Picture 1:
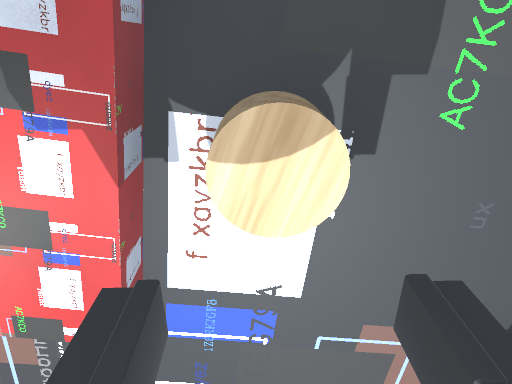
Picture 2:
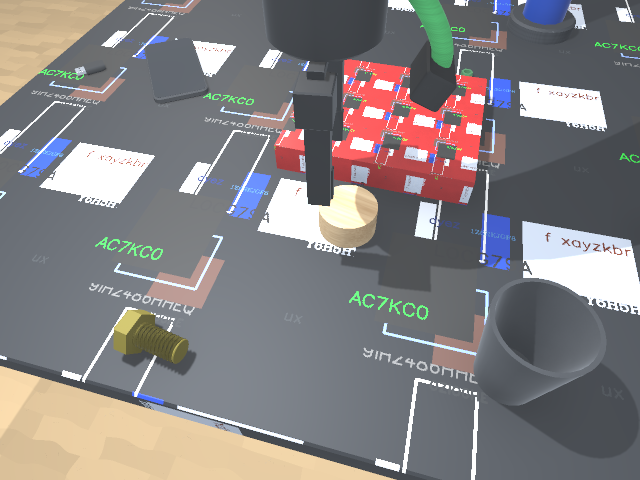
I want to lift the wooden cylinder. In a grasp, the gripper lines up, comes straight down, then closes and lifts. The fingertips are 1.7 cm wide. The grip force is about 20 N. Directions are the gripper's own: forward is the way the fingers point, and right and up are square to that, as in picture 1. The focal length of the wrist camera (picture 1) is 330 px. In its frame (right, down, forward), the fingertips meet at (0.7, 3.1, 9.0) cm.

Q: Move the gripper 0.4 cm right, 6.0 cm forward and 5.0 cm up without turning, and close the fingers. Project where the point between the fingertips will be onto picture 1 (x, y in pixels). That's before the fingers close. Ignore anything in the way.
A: (280, 86)

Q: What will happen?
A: A finger catches its edge, and pushes it aside.

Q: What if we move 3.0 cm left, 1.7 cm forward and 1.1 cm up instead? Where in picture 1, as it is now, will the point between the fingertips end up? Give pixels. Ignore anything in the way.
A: (178, 239)

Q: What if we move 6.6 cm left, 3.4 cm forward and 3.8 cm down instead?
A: (112, 319)

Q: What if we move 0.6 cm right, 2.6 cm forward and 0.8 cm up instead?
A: (294, 230)
